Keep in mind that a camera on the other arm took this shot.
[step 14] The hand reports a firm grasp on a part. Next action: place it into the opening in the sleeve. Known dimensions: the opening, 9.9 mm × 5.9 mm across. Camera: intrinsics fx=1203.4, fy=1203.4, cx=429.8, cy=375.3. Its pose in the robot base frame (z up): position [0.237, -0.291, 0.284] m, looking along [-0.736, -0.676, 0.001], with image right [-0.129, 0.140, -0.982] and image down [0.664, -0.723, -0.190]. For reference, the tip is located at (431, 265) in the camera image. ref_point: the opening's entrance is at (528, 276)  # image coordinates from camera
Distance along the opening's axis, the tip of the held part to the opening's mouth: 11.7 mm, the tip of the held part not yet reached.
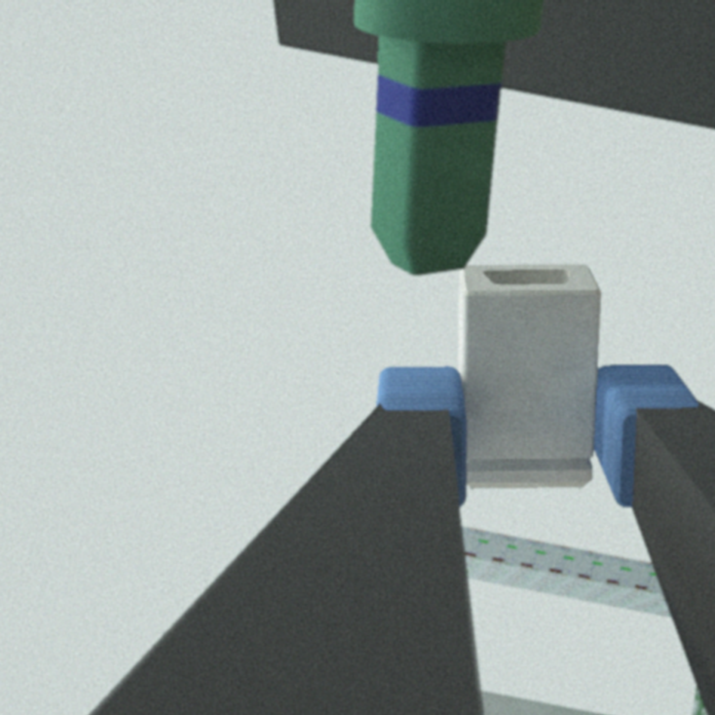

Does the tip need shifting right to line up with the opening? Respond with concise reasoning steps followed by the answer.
Tip at (431, 265), opening at (528, 276)
Gap along the axis ≈ 11.7 mm
Pushed straight in, it lands at (431, 402)
Its miss has a component of 93.0 px left
Scale that way ≈ 10.37 px/mm
Offset = 93.0 / 10.37 = 9.0 mm
Answer: Yes
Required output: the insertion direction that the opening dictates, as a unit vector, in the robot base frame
[0.36, -0.92, -0.18]
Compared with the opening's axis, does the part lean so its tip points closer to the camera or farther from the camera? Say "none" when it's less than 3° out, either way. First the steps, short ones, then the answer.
If it were straight, the part would be seen about 74° from end-on
It's seen about 67° from end-on
Its back end leans 74 - 67 = 7° closer to the camera, so its tip points farther from the camera
Answer: Farther
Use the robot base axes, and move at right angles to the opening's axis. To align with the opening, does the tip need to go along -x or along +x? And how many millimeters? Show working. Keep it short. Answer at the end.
Move right ≈ 9.0 mm, along [-0.09, 0.16, -0.98]
Move farther from the camera ≈ 36.9 mm, along [-0.93, -0.37, 0.02]
x: 9.0 × -0.09 + 36.9 × -0.93 = -35.1 mm
Answer: -x, 35.1 mm
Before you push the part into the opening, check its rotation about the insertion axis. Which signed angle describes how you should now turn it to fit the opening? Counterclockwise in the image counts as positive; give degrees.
-28°
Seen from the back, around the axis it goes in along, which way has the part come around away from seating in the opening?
Counterclockwise
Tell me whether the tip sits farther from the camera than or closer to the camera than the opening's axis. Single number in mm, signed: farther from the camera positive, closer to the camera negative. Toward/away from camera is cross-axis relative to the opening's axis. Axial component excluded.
-36.9
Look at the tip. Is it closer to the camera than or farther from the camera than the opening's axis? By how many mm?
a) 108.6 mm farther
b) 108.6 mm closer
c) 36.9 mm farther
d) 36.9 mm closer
d
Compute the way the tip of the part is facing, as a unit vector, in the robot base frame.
[0.25, -0.96, -0.10]
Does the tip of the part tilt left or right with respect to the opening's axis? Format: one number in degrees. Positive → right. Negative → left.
-5
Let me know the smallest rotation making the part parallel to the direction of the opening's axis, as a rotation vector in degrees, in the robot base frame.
[5, 1, 7]
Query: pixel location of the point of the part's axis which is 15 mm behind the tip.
(445, 75)
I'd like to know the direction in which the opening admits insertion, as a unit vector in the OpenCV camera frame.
[0.00, 0.93, 0.36]
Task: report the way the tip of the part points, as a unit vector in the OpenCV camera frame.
[-0.07, 0.88, 0.47]
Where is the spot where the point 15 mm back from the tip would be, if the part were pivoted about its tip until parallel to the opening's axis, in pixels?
(430, 70)
